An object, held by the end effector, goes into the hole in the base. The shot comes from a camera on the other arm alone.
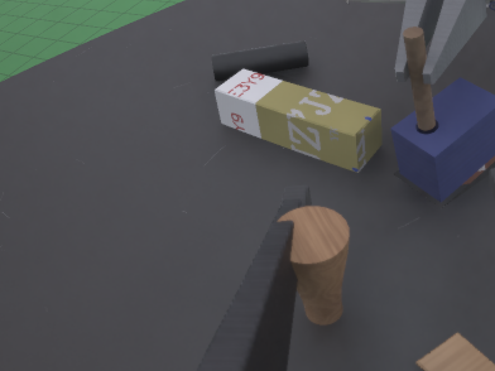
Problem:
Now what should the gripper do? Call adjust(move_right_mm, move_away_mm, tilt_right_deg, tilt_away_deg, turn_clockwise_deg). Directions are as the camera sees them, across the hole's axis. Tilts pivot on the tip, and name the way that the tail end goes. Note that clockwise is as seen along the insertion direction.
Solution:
adjust(0.1, -0.2, 0, 0, 0)
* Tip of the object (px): [426, 124]
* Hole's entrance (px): [427, 125]
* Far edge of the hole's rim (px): [426, 118]
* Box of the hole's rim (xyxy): [415, 117, 438, 134]
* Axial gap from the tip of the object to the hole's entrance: 0.8 mm
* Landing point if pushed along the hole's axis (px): [426, 125]
